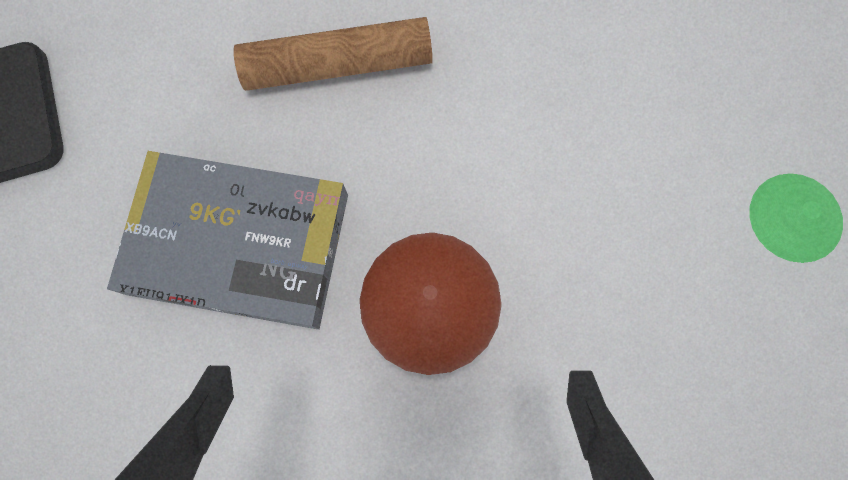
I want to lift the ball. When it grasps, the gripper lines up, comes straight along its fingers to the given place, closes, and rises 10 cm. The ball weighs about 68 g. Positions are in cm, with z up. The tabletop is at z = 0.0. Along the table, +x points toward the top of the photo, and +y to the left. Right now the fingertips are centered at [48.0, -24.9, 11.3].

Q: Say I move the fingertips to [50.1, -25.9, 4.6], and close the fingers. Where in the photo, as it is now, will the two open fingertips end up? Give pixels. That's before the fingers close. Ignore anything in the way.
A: [312, 329] and [553, 332]

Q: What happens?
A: It slips out of the fingers as they lift.
